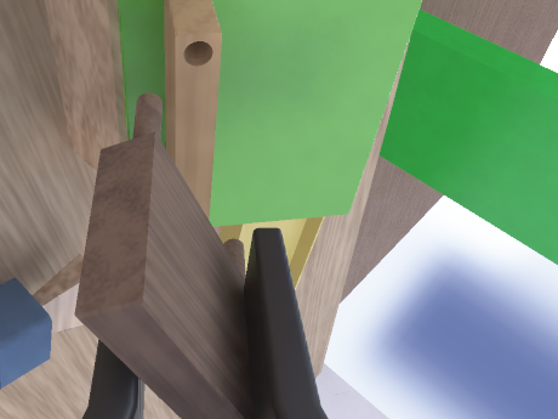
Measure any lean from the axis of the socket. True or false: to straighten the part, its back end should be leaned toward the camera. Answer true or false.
false
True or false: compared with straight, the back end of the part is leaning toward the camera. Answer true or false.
true
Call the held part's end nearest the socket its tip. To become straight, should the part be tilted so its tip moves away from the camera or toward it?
It should be tilted so its tip moves toward the camera.
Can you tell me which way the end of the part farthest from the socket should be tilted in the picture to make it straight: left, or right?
Right
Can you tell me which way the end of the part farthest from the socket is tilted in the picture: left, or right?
Left
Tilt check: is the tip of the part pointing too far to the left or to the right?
right
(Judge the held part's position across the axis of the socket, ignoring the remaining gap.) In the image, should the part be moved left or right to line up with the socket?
Right
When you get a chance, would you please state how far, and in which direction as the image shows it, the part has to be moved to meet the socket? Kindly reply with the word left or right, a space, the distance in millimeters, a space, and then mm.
right 1.0 mm
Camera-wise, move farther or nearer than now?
Nearer
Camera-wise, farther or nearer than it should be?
Farther
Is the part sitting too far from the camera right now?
Yes
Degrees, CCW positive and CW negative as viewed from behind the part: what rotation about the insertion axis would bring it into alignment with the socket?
-24°
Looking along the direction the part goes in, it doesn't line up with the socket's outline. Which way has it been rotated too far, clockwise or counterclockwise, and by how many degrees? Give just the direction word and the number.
counterclockwise 24
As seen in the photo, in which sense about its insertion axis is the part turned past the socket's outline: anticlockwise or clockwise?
anticlockwise
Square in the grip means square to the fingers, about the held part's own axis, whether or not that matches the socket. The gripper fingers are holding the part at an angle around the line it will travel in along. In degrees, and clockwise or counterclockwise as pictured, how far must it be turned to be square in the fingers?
24 degrees, clockwise
